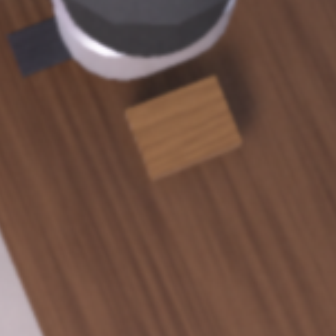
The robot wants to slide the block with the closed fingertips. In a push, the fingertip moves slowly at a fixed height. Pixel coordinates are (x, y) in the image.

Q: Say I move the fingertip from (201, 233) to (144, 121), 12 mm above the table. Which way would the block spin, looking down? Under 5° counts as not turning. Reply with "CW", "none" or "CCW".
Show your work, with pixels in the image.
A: In the image, it goes mostly up.
The center of mass is at (183, 128).
The push's line passes left of the center of mass.
Pushing up, left of the center of mass, turns it clockwise.
Answer: CW
